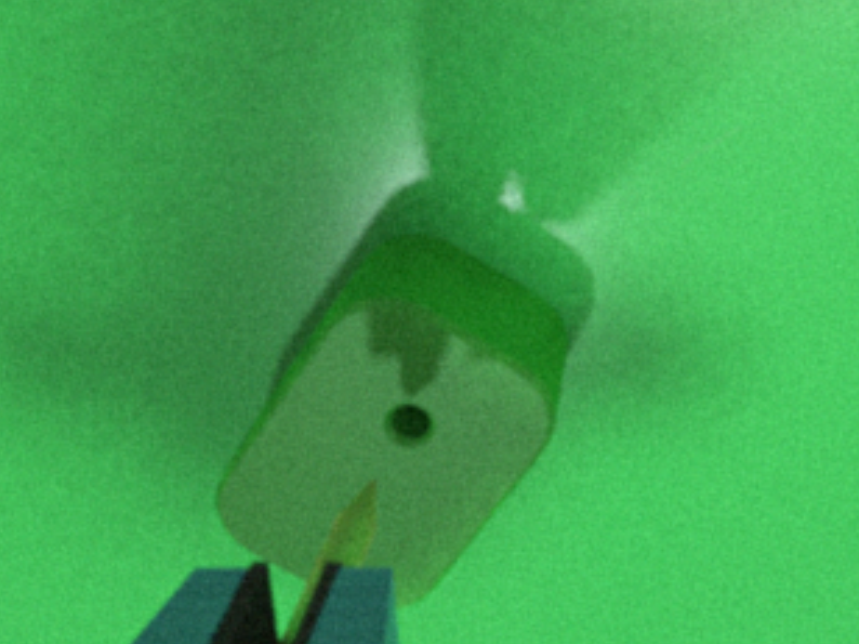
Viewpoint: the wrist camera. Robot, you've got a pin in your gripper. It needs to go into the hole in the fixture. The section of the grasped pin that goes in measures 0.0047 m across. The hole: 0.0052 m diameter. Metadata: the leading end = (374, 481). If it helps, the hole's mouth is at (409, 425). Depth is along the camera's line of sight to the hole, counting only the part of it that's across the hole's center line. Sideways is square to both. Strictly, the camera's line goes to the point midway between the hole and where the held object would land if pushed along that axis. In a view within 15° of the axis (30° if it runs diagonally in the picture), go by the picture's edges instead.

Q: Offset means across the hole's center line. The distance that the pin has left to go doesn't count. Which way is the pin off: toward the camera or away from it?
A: Away from the camera, 1.2 mm.
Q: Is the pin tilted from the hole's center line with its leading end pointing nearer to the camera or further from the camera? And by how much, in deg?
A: Further, 1°
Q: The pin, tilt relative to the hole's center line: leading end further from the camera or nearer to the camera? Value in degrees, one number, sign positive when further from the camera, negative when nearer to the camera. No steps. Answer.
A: 1
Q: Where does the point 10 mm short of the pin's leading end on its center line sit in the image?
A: (347, 544)
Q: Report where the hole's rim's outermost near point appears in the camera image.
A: (415, 409)
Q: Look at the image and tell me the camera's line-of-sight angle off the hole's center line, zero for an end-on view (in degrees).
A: 40°
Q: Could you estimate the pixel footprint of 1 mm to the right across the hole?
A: 7.9
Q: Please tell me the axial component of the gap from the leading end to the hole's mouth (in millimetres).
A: 9.4 mm
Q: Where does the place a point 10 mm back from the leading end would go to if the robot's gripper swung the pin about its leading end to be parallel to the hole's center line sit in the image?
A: (348, 546)
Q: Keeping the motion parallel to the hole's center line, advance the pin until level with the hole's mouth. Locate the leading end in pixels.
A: (394, 429)
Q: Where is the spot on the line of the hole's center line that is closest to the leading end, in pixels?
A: (389, 477)
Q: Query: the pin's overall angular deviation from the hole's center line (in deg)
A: 1°
